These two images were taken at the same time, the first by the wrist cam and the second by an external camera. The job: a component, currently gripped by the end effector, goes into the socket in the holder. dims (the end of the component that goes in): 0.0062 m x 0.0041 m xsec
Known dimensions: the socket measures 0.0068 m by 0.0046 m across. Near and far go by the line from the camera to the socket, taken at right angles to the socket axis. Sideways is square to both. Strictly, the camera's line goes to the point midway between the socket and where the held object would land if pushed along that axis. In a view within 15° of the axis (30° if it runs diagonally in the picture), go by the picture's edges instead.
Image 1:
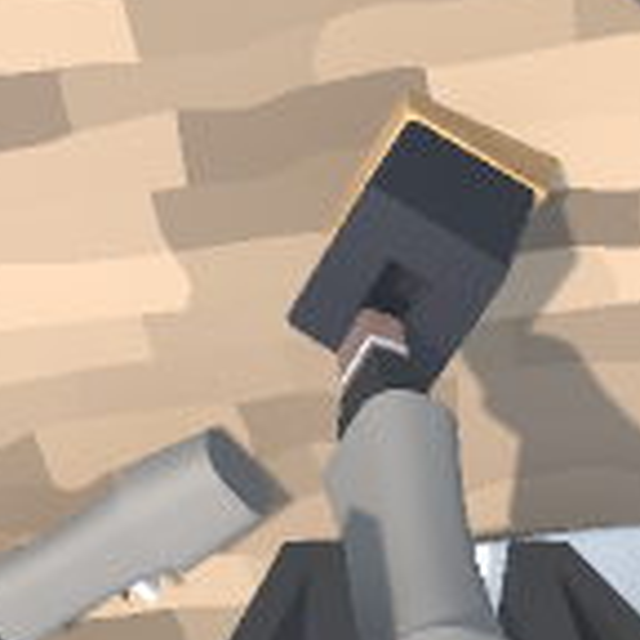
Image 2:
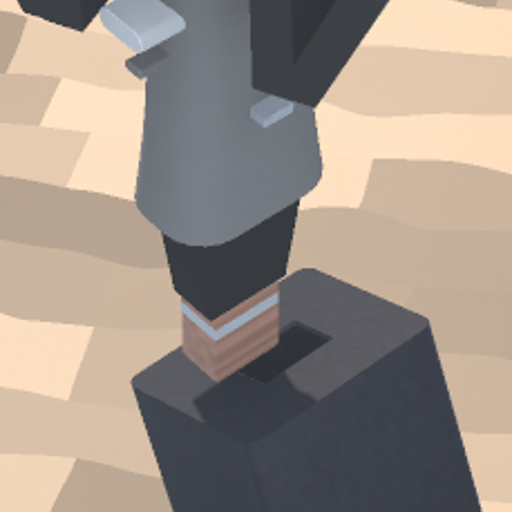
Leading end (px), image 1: [368, 335]
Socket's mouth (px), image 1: [393, 296]
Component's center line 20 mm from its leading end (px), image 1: [391, 464]
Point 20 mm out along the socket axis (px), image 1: [345, 390]
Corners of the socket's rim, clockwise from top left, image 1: [390, 260], [429, 283], [397, 332], [359, 309]
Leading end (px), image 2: [230, 350]
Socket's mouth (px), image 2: [279, 351]
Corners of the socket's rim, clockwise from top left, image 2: [228, 365], [294, 322], [329, 338], [263, 382]
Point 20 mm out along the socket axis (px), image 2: [212, 134]
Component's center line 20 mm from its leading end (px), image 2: [229, 164]
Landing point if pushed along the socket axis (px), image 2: [238, 376]
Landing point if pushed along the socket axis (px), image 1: [373, 324]
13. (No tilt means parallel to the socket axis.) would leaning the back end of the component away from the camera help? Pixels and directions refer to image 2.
yes
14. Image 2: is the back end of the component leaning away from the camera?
no
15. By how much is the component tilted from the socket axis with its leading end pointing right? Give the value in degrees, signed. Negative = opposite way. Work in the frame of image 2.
-11.5
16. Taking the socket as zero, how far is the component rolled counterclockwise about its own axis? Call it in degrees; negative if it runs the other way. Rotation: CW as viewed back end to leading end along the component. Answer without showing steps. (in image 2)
0.4
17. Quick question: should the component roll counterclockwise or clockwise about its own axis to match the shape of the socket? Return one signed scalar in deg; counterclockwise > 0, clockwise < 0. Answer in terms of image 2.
-0.4
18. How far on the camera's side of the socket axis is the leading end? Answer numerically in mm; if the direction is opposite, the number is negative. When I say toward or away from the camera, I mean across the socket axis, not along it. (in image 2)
1.8
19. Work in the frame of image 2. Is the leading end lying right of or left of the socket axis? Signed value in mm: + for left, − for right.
3.6
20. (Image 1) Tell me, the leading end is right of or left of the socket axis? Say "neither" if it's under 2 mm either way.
neither
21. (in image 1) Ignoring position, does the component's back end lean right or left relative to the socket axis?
Right
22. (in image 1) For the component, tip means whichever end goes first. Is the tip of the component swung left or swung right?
It's swung left.
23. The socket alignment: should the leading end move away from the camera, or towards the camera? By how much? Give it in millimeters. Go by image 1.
4.0 mm towards
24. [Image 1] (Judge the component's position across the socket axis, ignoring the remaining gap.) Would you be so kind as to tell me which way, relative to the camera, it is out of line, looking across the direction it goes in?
Away from the camera
